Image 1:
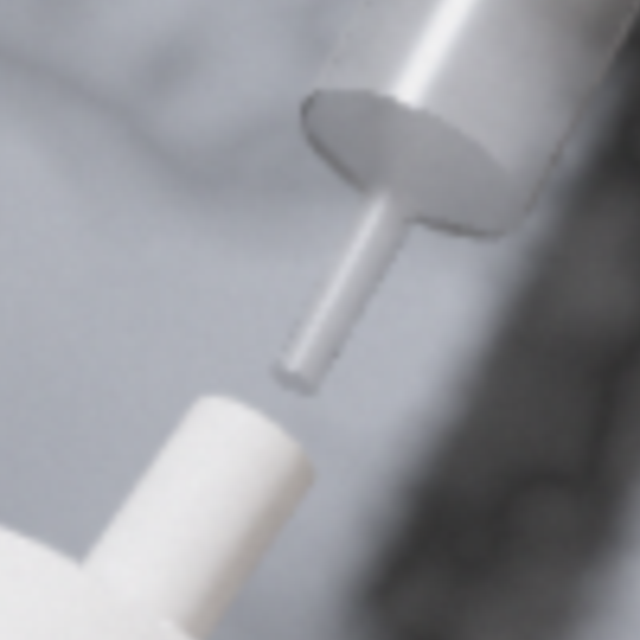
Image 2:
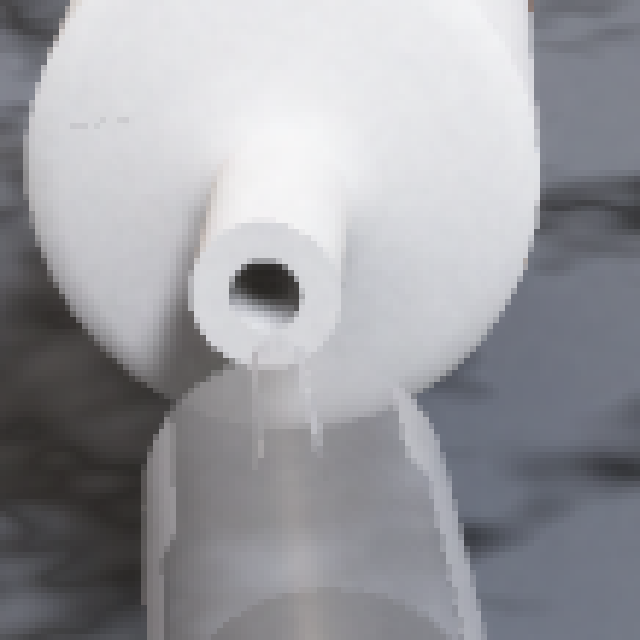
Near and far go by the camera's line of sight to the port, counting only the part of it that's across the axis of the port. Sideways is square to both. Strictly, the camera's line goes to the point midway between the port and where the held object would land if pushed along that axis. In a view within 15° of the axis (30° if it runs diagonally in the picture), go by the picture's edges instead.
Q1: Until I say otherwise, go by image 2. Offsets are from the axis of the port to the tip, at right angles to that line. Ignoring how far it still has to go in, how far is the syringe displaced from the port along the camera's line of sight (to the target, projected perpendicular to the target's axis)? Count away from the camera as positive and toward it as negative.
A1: +2 mm
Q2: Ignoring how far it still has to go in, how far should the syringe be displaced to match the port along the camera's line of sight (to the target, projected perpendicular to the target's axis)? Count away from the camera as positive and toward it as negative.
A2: -2 mm
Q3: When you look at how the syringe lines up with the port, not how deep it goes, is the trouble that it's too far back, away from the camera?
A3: Yes
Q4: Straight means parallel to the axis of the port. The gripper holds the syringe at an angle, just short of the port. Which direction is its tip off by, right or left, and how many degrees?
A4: Left, 6 degrees
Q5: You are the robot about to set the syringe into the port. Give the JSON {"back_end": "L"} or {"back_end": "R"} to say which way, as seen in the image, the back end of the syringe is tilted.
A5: {"back_end": "R"}
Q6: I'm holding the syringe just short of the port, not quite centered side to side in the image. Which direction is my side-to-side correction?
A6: Leftward.
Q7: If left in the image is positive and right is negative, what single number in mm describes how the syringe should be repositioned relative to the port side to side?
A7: +1 mm
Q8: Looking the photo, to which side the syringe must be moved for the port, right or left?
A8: Left
